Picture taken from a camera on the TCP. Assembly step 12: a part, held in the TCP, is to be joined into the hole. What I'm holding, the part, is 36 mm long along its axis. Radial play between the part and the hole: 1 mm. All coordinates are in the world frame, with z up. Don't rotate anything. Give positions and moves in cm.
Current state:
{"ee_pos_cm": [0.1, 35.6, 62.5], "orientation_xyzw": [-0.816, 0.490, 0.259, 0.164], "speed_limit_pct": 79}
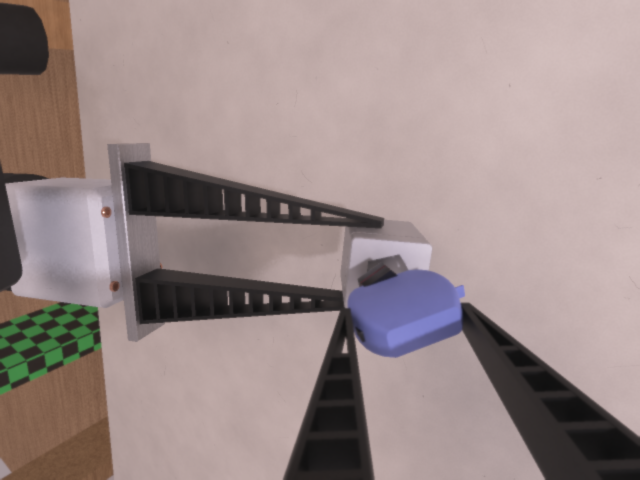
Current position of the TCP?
[0.1, 35.6, 62.5]

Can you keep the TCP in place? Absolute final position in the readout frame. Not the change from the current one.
[0.1, 35.6, 62.5]

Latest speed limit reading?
79%
